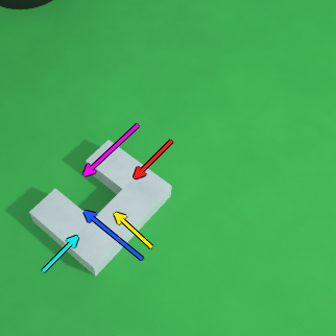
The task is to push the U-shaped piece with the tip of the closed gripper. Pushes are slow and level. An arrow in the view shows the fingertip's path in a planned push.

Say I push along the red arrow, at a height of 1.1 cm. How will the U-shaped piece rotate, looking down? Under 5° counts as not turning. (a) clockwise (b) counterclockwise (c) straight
c
